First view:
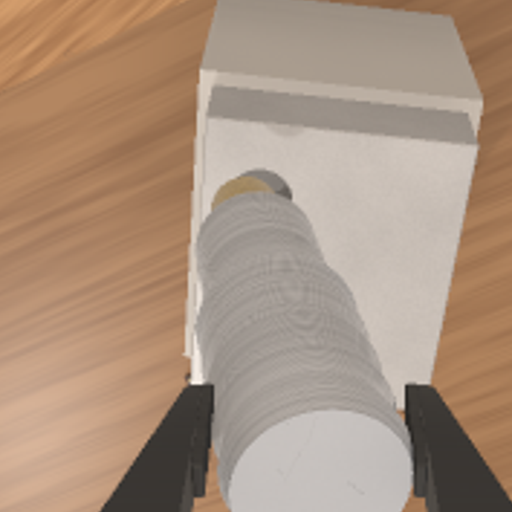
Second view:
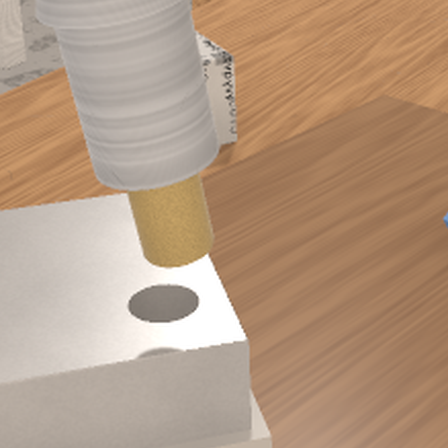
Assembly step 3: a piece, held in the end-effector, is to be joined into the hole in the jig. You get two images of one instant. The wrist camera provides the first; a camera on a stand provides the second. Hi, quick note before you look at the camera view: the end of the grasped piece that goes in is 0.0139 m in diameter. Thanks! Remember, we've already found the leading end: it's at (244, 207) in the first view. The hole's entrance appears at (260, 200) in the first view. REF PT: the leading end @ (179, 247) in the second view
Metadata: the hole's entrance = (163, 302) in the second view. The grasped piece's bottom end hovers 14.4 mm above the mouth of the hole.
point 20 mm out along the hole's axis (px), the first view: (256, 239)
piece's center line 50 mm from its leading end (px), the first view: (276, 325)
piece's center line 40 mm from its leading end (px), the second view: (132, 55)
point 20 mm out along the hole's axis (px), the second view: (157, 213)
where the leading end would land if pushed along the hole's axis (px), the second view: (183, 311)
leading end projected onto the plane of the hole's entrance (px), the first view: (247, 179)

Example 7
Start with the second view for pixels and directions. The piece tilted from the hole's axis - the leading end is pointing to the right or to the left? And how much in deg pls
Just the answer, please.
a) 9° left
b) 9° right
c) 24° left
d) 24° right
b

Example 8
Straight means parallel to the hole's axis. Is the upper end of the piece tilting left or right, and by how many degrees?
Left, 9 degrees

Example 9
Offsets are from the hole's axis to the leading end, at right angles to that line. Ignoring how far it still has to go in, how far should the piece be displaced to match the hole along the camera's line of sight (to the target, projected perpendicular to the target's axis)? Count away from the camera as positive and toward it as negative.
+3.9 mm

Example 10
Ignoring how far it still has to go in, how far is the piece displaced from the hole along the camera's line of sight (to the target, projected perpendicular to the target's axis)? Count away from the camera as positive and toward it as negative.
-3.9 mm

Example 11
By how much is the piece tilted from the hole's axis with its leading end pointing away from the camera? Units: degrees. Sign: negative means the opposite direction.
3

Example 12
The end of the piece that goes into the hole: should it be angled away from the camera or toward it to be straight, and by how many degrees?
Toward the camera, 3°

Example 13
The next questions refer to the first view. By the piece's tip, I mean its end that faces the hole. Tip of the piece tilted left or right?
Left

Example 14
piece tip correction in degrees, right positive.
9
